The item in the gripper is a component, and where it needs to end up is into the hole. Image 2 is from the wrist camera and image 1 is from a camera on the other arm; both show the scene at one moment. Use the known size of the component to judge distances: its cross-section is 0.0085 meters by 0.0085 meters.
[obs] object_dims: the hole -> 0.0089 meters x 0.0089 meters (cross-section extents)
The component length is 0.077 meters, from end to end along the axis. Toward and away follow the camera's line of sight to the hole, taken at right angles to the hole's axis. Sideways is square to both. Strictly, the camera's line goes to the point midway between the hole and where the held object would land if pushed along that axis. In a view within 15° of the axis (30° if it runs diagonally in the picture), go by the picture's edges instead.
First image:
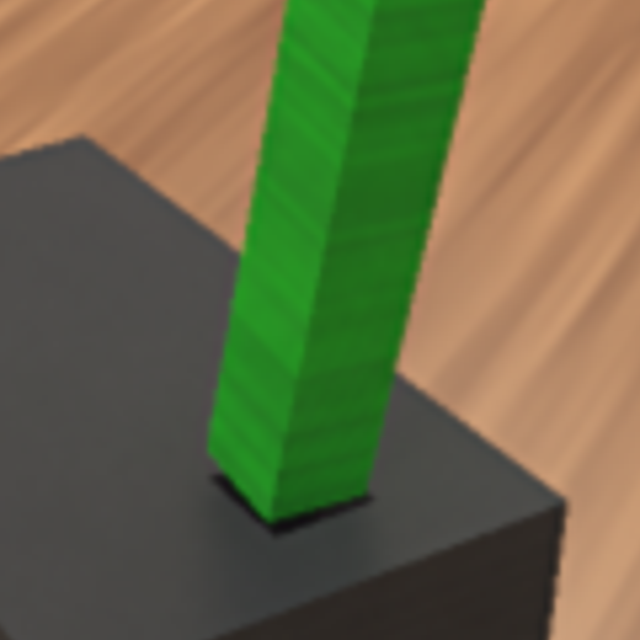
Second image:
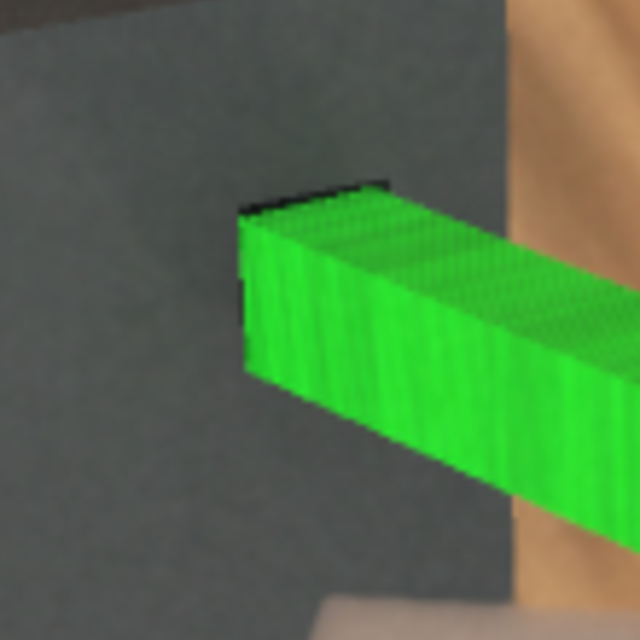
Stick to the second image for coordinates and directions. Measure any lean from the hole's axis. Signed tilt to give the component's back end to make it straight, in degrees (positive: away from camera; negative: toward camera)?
-3°
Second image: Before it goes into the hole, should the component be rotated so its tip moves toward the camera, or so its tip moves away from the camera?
It should be rotated so its tip moves away from the camera.
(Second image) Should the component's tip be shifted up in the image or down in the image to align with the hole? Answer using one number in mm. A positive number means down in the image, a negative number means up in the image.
-1
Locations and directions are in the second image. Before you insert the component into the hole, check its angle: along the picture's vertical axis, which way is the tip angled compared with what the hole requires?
Down
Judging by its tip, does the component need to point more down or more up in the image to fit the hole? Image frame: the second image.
up
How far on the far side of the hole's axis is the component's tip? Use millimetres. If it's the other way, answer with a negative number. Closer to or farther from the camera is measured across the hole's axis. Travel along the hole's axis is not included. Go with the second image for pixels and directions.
-1
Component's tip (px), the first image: (286, 471)
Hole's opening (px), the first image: (292, 489)
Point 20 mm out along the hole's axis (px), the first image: (301, 241)
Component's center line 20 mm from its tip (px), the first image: (335, 237)
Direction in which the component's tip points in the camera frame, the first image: [-0.16, 0.69, 0.70]
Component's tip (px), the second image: (310, 279)
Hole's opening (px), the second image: (316, 269)
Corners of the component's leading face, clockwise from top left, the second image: (239, 219), (373, 187), (379, 337), (247, 371)
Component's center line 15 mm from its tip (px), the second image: (472, 348)
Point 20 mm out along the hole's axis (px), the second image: (488, 399)
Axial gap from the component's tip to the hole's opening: 1 mm
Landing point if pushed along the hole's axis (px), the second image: (302, 272)
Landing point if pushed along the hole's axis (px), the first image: (285, 483)
